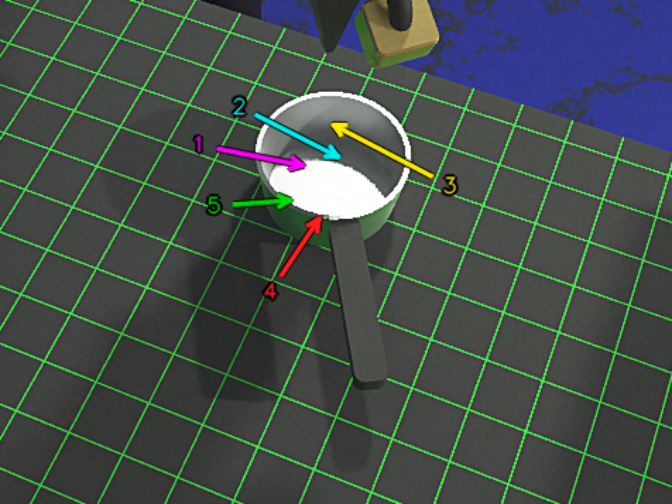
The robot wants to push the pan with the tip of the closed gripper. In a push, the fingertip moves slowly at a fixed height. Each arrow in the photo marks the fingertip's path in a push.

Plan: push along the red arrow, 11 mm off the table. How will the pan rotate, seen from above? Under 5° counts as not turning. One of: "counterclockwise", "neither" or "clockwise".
neither
